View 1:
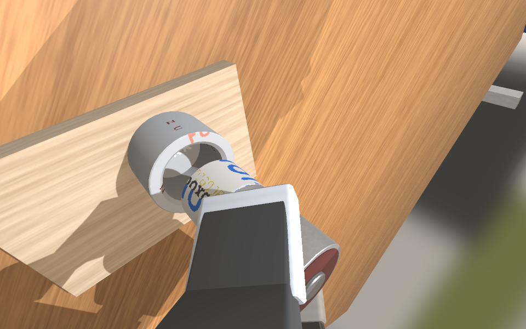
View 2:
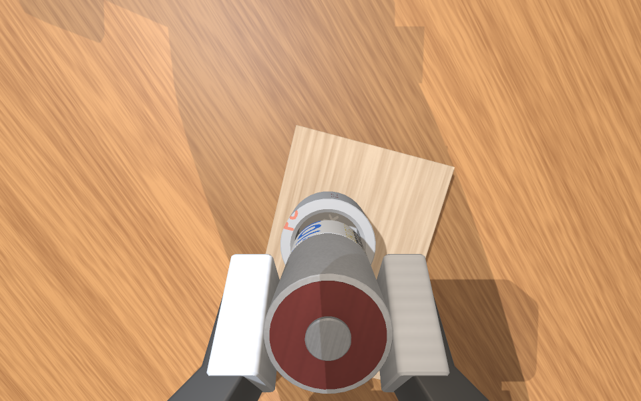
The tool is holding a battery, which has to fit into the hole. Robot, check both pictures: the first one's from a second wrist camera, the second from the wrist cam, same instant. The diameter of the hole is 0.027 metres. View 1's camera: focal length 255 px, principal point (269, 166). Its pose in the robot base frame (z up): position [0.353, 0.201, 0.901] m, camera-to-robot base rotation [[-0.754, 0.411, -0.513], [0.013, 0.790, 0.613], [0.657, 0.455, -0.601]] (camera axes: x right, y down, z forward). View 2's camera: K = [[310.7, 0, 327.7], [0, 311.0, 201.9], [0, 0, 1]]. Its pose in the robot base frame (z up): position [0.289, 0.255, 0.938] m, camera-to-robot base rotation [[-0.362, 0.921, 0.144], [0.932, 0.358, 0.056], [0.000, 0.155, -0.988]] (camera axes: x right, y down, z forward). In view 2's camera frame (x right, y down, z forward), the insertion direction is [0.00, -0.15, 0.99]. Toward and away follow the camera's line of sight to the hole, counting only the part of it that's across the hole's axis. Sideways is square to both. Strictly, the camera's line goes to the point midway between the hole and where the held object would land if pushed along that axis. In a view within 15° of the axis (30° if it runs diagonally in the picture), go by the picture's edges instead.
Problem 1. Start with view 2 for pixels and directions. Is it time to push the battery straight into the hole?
Yes. It's lined up and straight, so guide it straight in.
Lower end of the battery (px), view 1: (213, 189)
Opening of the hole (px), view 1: (196, 174)
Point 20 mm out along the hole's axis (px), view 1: (223, 200)
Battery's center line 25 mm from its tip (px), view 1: (253, 228)
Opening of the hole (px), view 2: (328, 246)
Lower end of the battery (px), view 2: (328, 255)
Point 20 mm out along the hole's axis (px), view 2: (328, 263)
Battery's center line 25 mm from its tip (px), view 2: (328, 284)
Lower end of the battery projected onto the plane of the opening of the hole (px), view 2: (328, 245)
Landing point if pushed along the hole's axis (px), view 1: (197, 174)
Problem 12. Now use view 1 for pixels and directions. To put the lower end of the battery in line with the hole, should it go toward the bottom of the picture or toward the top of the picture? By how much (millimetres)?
0.4 mm down
